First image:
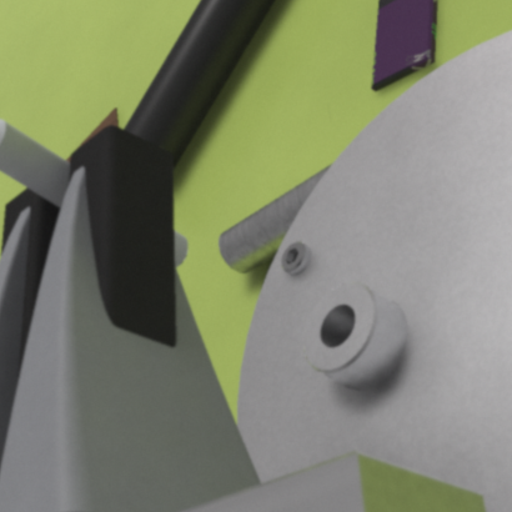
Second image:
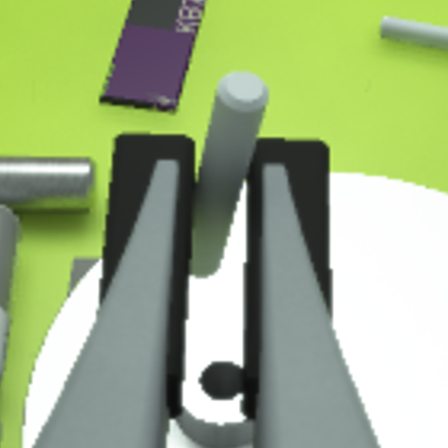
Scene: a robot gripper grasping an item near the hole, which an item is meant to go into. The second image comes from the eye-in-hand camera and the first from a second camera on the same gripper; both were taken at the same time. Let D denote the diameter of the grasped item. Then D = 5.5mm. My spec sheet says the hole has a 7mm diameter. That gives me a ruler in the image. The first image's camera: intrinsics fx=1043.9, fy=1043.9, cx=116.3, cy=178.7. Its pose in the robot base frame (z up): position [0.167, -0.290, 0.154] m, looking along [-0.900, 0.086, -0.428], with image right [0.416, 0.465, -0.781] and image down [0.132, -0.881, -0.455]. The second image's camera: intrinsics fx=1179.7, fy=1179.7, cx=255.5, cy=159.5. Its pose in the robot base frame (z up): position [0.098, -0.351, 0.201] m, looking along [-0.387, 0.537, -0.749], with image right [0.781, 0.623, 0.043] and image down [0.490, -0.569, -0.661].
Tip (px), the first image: (177, 255)
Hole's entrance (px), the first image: (337, 325)
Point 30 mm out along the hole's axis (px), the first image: (186, 239)
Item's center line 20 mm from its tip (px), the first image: (73, 190)
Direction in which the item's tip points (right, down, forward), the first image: [0.70, 0.46, 0.55]
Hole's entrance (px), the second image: (222, 380)
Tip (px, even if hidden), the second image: (199, 263)
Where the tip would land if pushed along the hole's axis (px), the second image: (197, 380)
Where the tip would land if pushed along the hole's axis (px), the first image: (319, 335)

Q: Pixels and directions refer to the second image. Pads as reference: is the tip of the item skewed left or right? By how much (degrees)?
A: 7.6° left

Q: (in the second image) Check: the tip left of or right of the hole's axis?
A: Left

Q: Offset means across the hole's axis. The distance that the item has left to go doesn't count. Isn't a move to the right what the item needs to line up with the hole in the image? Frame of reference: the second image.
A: Yes

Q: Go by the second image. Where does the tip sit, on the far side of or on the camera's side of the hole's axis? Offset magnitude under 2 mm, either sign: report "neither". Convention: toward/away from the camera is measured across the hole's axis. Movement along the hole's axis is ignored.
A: neither

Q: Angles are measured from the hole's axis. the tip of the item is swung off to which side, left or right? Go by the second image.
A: left

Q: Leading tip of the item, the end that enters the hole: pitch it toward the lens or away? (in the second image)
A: Toward the lens
